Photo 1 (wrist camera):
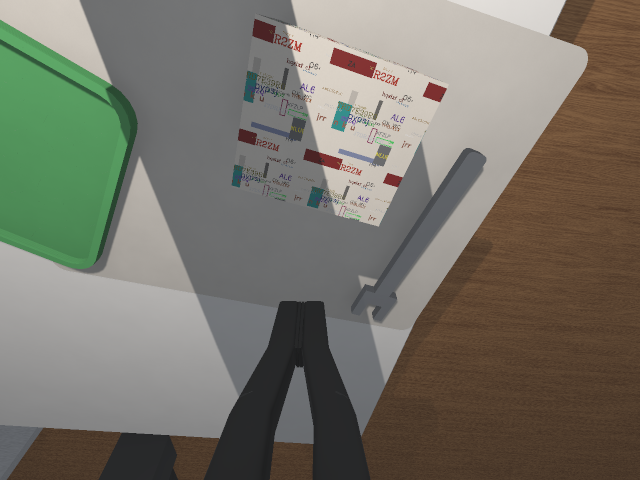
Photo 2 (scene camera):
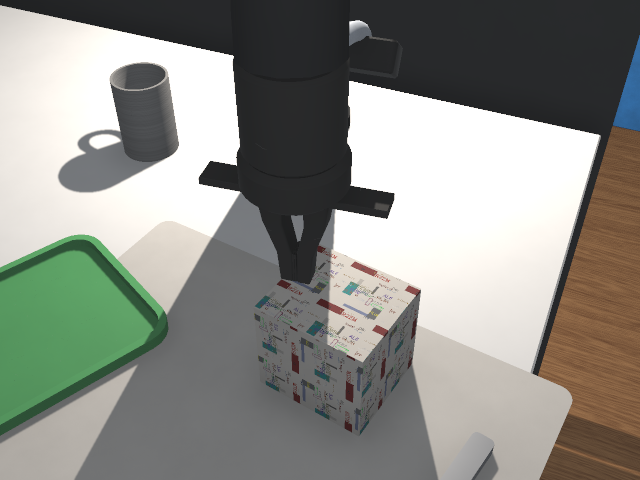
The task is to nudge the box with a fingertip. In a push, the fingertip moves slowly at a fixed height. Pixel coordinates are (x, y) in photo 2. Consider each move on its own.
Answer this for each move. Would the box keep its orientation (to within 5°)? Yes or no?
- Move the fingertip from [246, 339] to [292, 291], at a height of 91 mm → No
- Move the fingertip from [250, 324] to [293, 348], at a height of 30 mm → No
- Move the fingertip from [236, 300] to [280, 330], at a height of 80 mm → No
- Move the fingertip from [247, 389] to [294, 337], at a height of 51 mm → No
